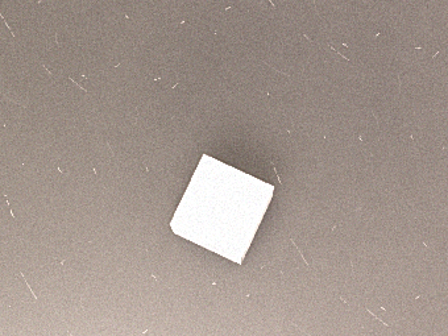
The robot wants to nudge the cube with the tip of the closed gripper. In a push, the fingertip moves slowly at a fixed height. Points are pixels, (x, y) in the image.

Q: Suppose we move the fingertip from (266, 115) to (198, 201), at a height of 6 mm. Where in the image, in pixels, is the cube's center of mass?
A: (222, 210)

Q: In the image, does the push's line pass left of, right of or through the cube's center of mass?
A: Left of it

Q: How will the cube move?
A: It slides, and turns counterclockwise by about 40° (seen from above).
